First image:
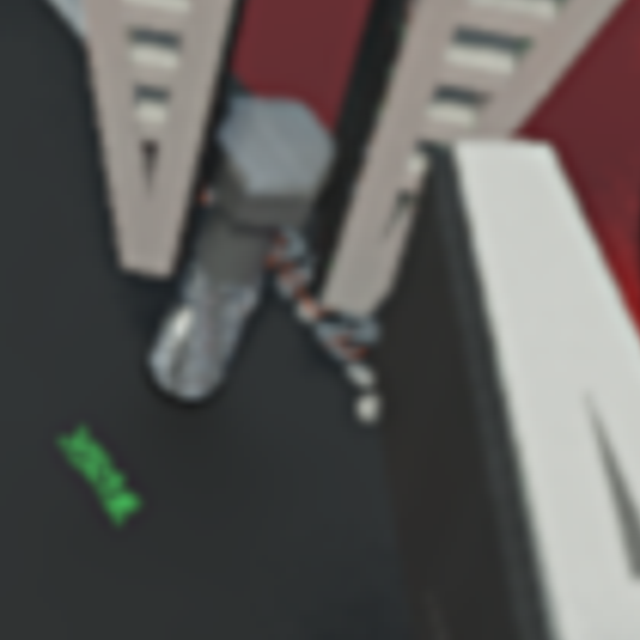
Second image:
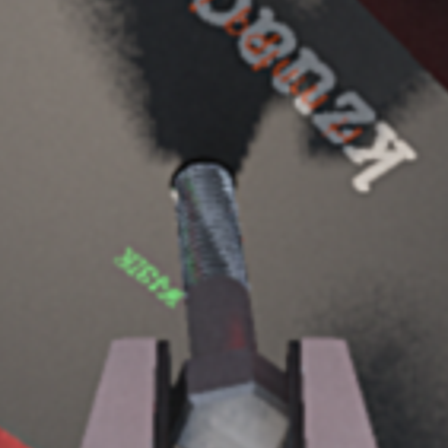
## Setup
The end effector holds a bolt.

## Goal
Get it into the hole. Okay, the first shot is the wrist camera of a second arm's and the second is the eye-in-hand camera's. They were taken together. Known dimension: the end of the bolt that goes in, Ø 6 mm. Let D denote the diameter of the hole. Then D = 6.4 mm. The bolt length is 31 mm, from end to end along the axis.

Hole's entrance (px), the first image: (185, 373)
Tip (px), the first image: (186, 369)
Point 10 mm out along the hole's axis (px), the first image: (201, 299)
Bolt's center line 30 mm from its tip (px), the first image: (273, 151)
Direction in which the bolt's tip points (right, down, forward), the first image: [-0.11, 0.67, 0.73]
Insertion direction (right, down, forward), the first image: [-0.03, 0.71, 0.70]
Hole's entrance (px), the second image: (203, 184)
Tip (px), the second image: (203, 186)
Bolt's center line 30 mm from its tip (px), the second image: (232, 420)
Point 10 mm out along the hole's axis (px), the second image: (201, 251)
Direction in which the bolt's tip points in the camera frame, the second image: [-0.09, -0.66, 0.75]
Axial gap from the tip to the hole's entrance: 0 mm
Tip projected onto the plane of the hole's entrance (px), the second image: (203, 183)
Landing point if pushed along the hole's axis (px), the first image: (185, 372)

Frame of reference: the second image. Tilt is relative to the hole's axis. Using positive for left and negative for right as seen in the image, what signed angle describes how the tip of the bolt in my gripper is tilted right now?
5°

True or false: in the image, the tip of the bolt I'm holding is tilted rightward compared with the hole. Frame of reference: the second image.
False

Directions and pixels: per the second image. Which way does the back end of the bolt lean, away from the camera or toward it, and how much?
Away from the camera, 2 degrees.

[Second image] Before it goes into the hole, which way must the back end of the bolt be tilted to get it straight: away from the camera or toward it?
The back end must be tilted 2° toward the camera.

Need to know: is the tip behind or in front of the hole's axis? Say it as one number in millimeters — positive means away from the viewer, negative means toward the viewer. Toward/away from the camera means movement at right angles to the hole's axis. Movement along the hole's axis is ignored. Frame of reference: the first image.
0
